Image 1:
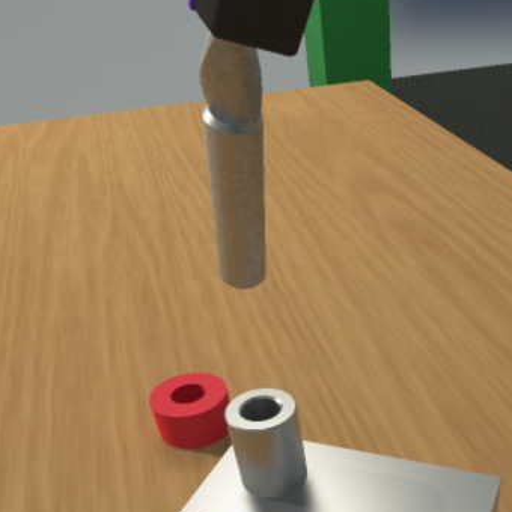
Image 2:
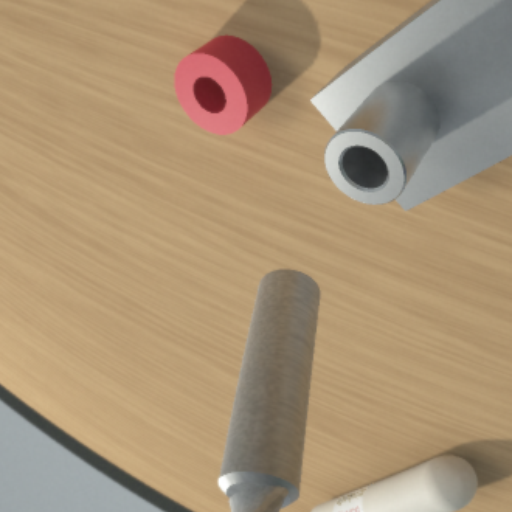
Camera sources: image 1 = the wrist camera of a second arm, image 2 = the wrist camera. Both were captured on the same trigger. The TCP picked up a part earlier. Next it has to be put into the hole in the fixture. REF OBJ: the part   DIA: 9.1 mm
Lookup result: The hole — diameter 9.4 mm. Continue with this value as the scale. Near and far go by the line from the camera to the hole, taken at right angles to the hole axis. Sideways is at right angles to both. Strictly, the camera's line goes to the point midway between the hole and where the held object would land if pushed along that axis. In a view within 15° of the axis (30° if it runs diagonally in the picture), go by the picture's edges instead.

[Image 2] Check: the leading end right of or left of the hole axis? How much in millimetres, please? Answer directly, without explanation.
right, 1.6 mm
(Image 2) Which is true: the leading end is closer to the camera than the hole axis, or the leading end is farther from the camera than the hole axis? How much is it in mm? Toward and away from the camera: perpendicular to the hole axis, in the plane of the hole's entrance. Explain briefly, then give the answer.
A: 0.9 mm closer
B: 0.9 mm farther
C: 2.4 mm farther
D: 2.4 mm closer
Image 2: leading end at (290, 287), hole at (363, 169)
Image 1: leading end at (242, 275), hole at (260, 408)
Let g be the gap along the axis, d the offset away from image 2's camera, and s the offset to the right in image 2
s ≈ 1.6 mm
In image 2 it looks 20.3 mm out along the axis: 0.66 g + 0.75 d - 0.01 s = 20.3
In image 1 it looks 1.9 mm across the axis (right is positive): -0.96 d - 0.27 s = 1.9
Solving: g = 33.5 mm, d = -2.4 mm
Answer: D
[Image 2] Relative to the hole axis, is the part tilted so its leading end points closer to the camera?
no
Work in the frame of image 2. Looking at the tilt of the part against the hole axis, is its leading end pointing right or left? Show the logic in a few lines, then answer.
Leading end at (290, 287)
30 mm back along its center line: (261, 469)
If it were straight, that would be at (176, 448)
The difference has a component of 79.1 px right
At about 8.62 px/mm, that's 79.1 / 8.62 = 9.2 mm
Its back end leans asin(9.2 / 30) = 18° that way, so its leading end points left
Answer: left
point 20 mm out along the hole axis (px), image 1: (244, 332)
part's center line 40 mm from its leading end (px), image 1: (230, 66)
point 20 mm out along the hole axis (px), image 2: (316, 234)
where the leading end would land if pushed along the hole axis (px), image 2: (375, 166)
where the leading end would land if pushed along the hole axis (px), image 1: (269, 411)
